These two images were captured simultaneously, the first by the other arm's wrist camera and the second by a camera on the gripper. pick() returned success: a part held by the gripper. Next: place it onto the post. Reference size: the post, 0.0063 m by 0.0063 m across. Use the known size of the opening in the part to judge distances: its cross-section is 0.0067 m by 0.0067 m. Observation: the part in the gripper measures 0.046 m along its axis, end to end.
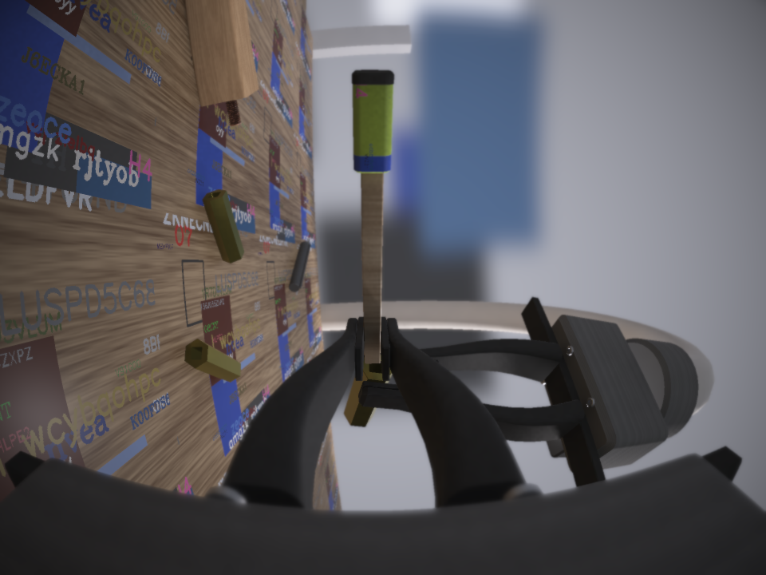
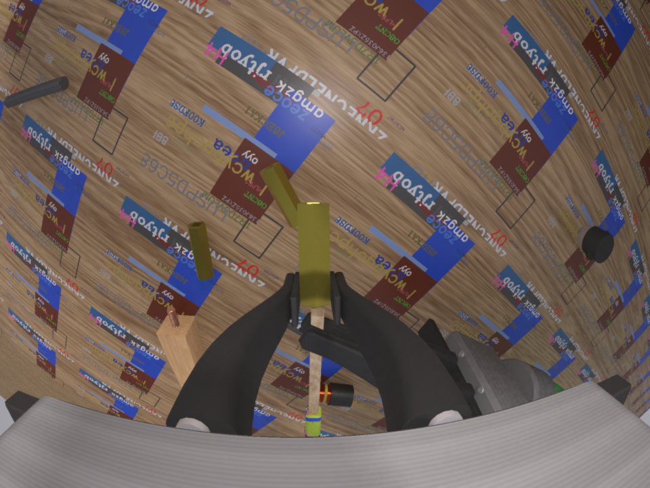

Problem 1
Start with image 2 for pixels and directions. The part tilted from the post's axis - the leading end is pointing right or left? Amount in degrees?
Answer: Right, 3°

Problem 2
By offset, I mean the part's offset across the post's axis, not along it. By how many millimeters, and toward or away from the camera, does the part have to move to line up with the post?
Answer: 1.9 mm away from the camera.

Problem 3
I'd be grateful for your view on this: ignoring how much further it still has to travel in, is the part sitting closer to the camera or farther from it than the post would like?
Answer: closer

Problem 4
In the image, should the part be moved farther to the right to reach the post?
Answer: Yes

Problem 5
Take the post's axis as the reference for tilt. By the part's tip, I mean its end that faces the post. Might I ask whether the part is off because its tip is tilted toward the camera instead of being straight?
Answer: Yes

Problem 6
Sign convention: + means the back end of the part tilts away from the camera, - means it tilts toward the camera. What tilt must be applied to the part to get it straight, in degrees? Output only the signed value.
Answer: -12
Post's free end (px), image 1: (372, 357)
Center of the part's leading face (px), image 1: (376, 366)
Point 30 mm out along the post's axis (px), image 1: (372, 397)
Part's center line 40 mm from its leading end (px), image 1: (360, 410)
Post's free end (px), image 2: (317, 312)
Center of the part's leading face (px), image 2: (315, 301)
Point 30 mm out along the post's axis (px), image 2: (320, 256)
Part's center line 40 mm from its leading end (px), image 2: (313, 216)
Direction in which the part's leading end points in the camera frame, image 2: [0.01, 0.98, 0.18]
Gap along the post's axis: 7.5 mm
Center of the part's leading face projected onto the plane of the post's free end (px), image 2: (314, 314)
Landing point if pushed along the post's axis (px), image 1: (376, 355)

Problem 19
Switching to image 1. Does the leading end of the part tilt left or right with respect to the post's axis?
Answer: Right

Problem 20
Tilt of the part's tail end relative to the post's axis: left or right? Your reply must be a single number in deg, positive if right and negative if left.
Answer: -12
